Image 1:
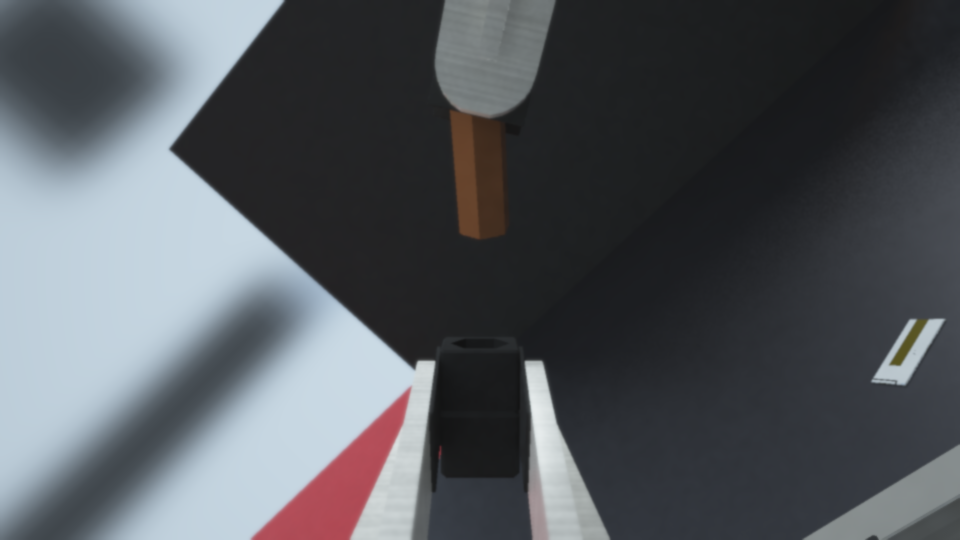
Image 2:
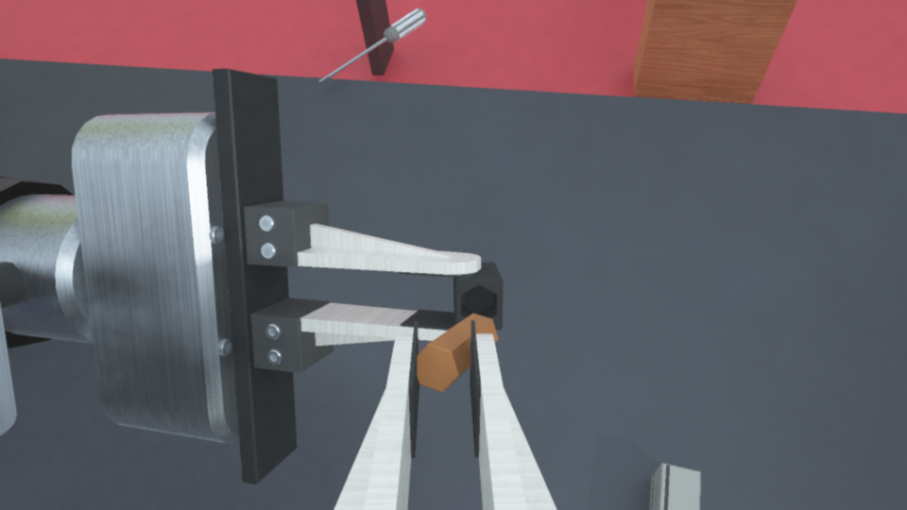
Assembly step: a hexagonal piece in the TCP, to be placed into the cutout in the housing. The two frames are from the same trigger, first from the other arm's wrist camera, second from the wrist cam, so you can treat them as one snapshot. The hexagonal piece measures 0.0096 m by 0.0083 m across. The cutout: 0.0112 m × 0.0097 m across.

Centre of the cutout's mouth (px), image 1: [479, 343]
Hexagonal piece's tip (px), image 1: [484, 229]
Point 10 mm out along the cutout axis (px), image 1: [479, 290]
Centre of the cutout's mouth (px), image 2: [479, 304]
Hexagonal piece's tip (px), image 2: [479, 332]
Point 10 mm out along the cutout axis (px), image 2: [481, 315]
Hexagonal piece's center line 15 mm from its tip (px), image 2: [458, 349]
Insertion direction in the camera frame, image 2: [-0.02, -0.18, 0.98]
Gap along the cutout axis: 21.4 mm
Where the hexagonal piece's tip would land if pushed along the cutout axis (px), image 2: [474, 307]
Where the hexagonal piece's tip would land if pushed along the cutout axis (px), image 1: [484, 344]
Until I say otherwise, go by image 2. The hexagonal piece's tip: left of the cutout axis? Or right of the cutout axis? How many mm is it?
1.4 mm left
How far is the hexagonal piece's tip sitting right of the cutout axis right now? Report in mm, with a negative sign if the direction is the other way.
-1.4
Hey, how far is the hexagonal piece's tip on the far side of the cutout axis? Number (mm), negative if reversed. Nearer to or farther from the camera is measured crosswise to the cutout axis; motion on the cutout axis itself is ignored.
0.6
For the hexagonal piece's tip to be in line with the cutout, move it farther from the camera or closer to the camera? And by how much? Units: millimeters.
0.6 mm closer
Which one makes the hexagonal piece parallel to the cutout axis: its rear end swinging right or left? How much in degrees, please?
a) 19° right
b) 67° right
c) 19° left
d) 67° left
a
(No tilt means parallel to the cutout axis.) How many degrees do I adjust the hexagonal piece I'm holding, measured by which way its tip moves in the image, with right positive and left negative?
-19°
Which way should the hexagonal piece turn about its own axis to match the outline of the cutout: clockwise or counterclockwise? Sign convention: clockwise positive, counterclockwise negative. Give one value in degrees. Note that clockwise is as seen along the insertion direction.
18
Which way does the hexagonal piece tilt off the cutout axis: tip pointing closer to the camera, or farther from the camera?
Farther
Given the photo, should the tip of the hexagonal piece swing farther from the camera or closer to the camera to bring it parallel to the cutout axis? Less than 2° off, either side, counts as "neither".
Closer
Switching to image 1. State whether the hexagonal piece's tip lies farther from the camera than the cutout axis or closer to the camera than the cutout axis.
Closer
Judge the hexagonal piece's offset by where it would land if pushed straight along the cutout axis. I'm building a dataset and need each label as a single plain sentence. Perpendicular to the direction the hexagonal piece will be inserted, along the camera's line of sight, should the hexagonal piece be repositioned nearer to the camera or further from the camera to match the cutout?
It should be repositioned further from the camera.
